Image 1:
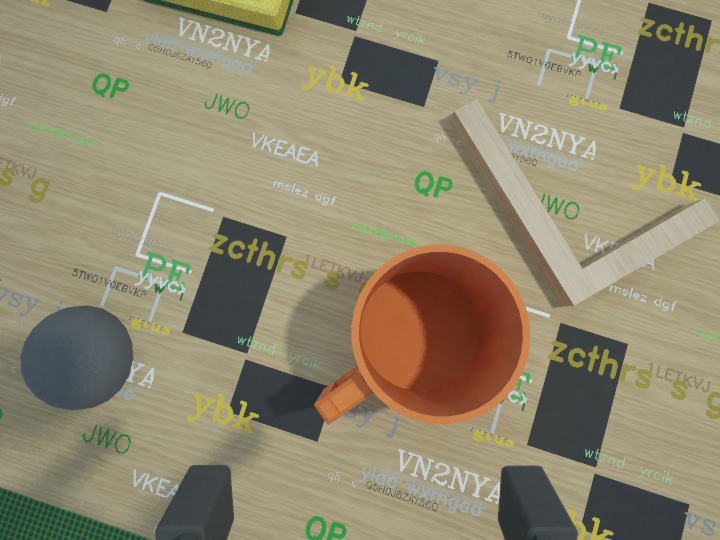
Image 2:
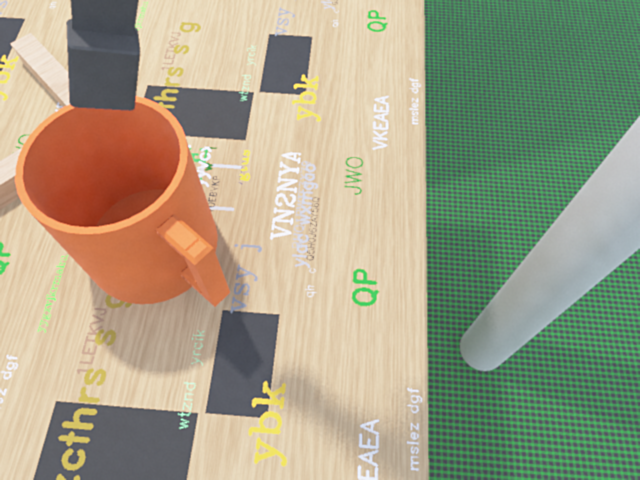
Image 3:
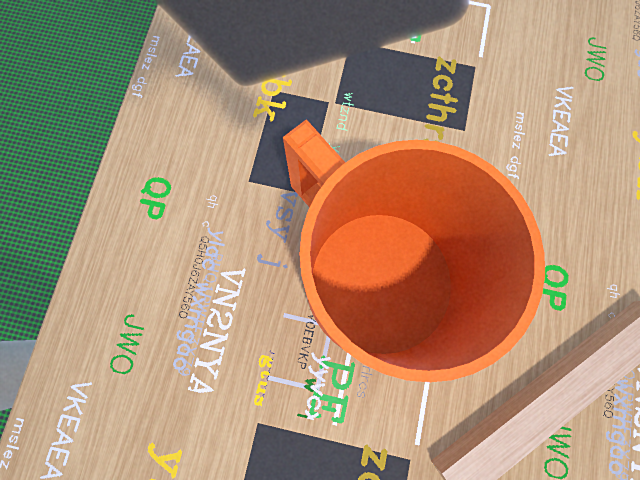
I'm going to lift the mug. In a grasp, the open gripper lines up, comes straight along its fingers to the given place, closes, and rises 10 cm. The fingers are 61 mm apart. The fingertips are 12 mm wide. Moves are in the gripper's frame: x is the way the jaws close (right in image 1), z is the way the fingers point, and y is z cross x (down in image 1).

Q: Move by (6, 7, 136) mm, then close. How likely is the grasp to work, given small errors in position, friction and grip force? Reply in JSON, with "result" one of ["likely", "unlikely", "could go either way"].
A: {"result": "likely"}

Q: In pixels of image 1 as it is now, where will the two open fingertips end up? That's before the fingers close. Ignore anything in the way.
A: (315, 322) and (438, 322)
